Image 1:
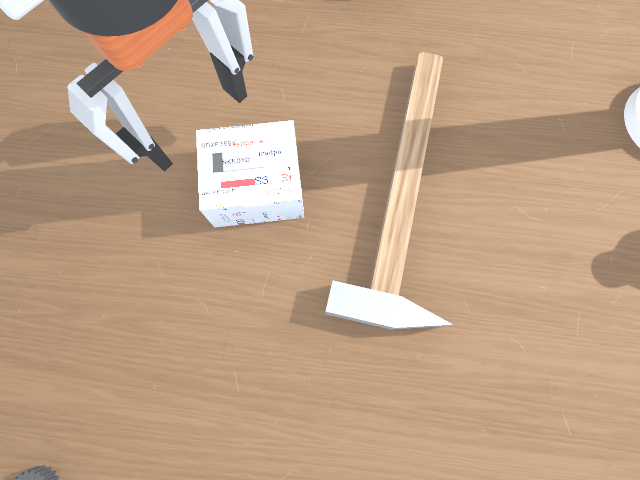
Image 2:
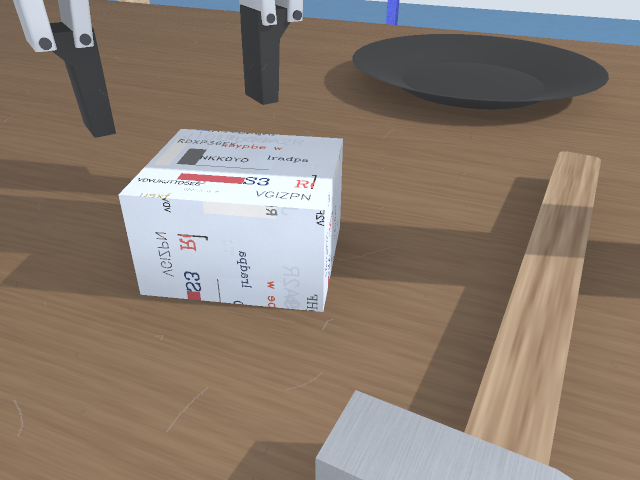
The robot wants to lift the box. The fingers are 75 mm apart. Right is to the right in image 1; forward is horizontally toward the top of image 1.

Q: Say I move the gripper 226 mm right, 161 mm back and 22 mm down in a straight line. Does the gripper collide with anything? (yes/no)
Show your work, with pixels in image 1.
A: Path of the gripper's tip: (198, 125) to (479, 322)
Height above the table: 61 mm to 39 mm
Nothing is in the way.
Answer: no
